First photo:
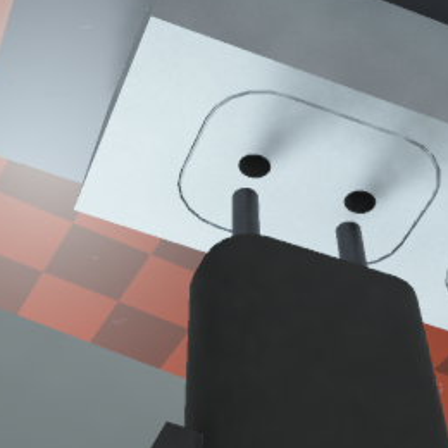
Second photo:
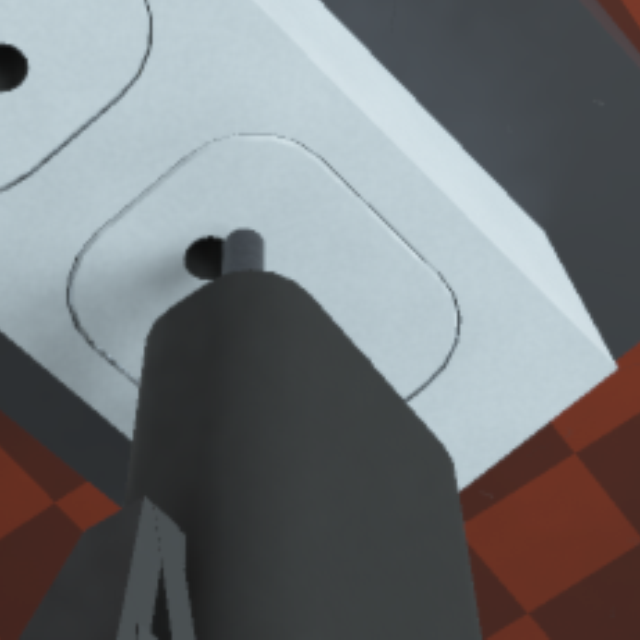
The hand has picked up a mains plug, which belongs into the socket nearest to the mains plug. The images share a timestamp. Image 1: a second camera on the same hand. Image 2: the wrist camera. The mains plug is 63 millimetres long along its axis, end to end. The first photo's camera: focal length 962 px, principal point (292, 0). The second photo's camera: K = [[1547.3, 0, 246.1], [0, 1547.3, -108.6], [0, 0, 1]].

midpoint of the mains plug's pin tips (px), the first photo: (297, 212)
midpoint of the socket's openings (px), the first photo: (307, 184)
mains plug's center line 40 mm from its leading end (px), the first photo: (317, 424)
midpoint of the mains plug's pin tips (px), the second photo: (299, 305)
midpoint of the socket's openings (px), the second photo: (267, 311)
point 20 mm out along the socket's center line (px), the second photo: (293, 434)
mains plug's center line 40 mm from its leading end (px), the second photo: (306, 593)
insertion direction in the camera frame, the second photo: [-0.11, -0.33, 0.94]
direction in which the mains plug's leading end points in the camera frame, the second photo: [0.02, -0.33, 0.94]
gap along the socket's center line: 3.0 mm
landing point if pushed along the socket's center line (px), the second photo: (295, 289)
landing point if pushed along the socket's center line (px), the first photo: (298, 199)
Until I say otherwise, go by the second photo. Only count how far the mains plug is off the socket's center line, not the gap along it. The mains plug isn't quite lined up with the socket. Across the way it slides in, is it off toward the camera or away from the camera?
toward
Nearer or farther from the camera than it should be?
nearer
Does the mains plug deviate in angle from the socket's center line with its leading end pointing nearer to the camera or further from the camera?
further
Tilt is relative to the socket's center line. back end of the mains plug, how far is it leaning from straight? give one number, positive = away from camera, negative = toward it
-2°
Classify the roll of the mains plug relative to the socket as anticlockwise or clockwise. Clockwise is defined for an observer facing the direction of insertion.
clockwise
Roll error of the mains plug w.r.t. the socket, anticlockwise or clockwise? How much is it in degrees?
clockwise, 3 degrees
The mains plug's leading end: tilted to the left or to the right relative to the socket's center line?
right
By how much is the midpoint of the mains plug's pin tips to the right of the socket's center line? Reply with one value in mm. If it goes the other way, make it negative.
3.4
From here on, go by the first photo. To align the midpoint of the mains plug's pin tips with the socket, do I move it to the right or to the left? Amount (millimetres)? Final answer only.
right, 1.4 mm
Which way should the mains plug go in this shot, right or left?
It should go right.
